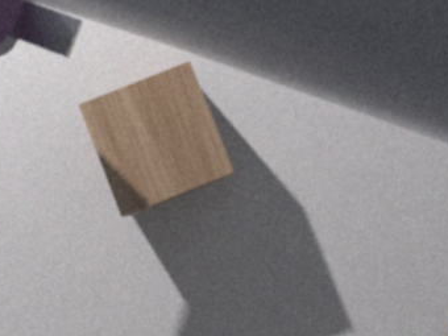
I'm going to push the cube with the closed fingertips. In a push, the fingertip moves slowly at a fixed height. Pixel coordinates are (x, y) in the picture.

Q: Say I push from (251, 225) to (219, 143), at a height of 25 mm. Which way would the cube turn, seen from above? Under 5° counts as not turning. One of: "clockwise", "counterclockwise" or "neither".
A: counterclockwise
